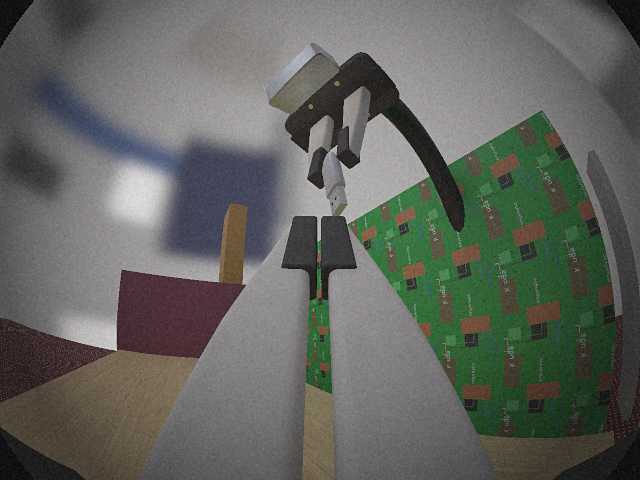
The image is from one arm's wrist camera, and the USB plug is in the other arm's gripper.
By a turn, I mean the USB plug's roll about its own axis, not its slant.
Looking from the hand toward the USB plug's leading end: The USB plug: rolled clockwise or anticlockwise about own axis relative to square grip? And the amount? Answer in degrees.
27 degrees clockwise
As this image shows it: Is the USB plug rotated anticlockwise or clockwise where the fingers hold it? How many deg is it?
27 degrees anticlockwise
